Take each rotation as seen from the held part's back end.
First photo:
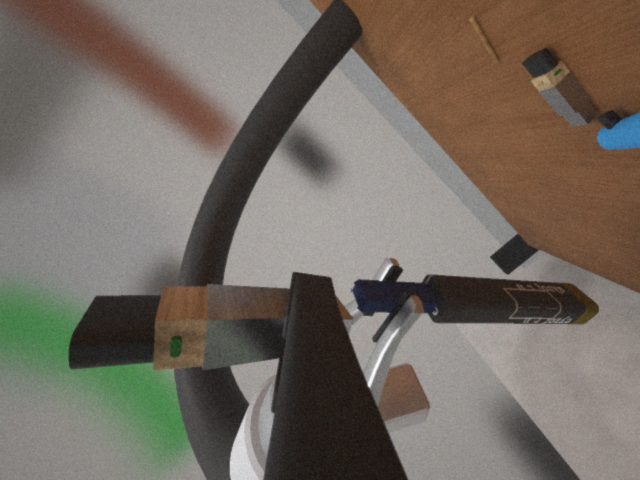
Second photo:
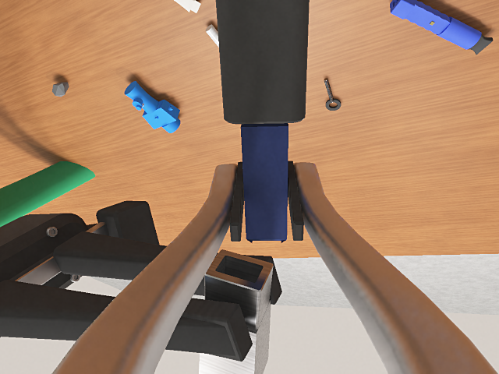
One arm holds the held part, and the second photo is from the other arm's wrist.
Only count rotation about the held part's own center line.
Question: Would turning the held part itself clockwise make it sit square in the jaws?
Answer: no
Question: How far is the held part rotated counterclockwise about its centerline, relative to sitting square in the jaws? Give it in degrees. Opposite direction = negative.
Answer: -6
